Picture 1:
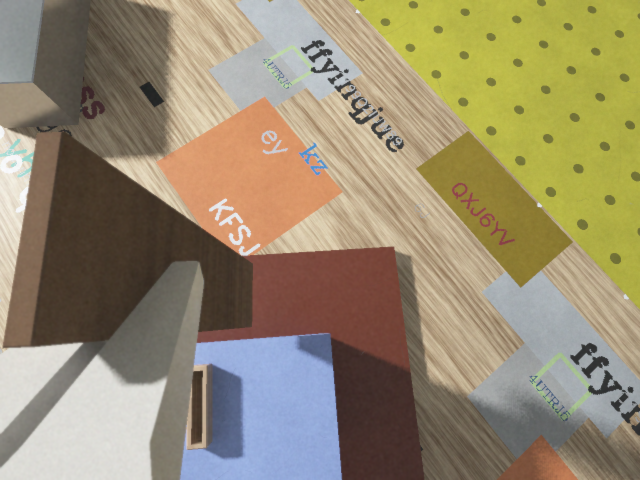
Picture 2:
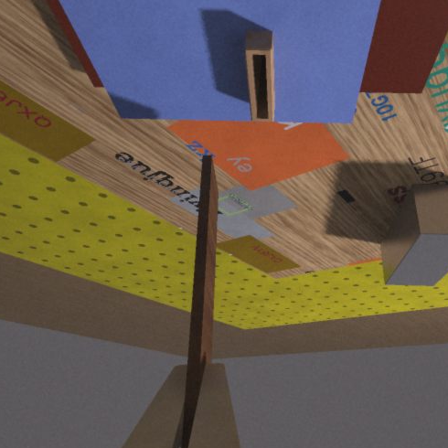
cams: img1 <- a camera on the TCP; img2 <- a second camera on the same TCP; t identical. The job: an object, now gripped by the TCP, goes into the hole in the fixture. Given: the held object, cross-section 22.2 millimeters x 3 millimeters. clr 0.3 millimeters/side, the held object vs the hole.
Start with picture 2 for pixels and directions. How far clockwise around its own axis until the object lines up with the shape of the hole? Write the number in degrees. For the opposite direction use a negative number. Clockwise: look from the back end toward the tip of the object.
-3

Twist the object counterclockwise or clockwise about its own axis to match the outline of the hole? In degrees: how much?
Counterclockwise, 3 degrees

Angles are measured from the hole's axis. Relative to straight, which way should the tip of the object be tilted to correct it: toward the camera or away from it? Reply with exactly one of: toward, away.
toward

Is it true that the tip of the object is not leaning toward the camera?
Yes

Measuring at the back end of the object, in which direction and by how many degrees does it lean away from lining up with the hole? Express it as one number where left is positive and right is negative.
-4°

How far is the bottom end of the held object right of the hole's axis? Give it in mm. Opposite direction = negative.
-12

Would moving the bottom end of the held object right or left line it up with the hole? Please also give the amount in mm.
Right, 12 mm

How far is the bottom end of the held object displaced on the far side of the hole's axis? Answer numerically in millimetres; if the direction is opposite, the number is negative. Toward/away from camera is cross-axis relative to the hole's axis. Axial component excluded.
39

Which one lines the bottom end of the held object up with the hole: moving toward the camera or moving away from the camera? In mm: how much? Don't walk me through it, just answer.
Toward, 39 mm
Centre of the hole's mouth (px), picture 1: (197, 406)
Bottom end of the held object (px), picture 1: (248, 294)
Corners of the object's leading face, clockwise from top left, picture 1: (244, 264), (253, 263), (252, 327), (243, 327)
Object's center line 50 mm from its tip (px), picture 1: (194, 279)
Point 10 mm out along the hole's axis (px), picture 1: (187, 413)
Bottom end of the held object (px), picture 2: (211, 175)
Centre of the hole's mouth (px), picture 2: (260, 89)
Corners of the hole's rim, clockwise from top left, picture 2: (251, 54), (265, 54), (268, 118), (256, 118)
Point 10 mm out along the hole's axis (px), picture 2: (258, 117)
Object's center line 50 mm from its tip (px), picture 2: (203, 321)
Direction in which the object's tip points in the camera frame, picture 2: [-0.05, -0.84, 0.53]
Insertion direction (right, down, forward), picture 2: [0.04, -0.86, 0.51]
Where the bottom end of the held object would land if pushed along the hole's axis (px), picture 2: (212, 165)
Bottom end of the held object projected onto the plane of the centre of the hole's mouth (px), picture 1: (250, 296)
